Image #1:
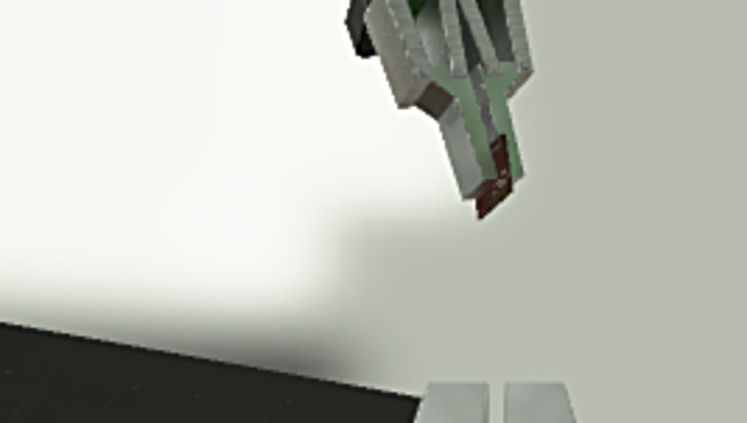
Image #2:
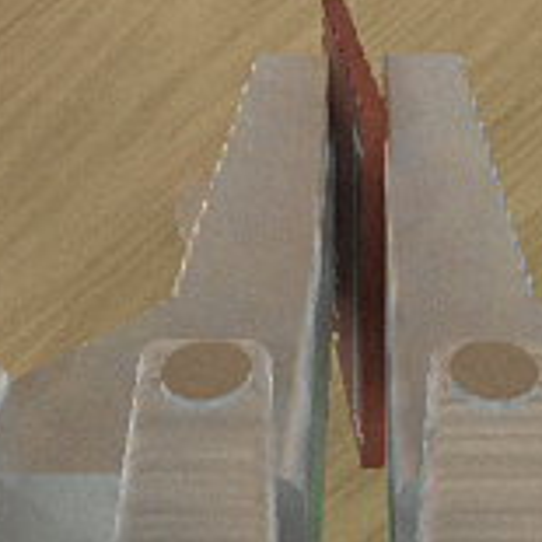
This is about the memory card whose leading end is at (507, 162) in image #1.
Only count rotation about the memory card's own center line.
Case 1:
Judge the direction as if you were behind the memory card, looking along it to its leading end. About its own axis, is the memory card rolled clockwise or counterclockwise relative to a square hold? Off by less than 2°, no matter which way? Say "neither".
counterclockwise
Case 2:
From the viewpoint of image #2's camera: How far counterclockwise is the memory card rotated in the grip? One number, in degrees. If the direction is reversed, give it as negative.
9
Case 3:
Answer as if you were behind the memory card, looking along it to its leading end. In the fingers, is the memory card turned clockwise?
no
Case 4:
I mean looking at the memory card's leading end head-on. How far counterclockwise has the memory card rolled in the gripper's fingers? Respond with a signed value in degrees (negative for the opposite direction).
-9
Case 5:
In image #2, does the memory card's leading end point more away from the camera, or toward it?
away
